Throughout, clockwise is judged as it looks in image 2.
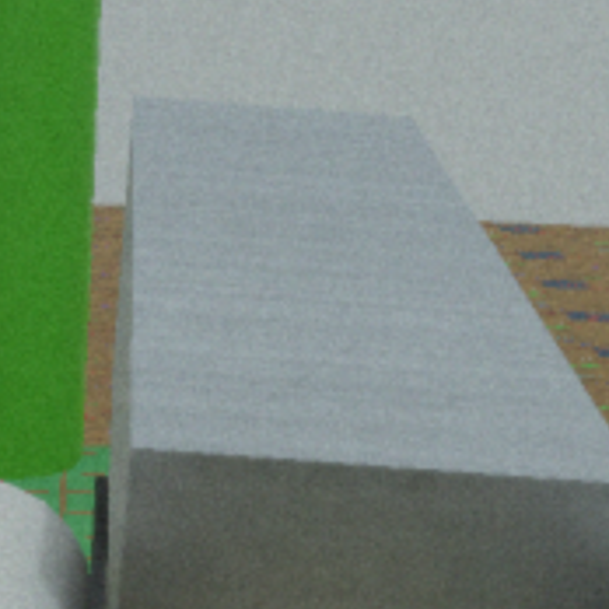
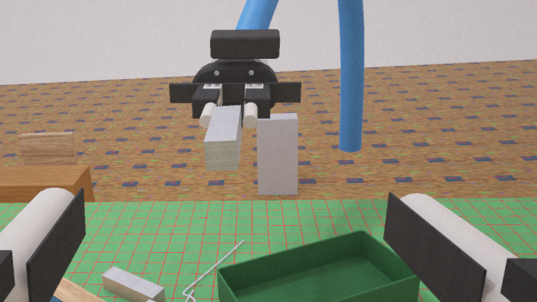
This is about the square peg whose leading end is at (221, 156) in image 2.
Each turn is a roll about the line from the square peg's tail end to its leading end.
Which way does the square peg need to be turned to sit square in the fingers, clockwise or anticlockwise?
clockwise
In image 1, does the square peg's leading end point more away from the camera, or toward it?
away
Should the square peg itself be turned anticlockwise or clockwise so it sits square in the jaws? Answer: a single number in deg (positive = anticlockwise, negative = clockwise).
-3.5
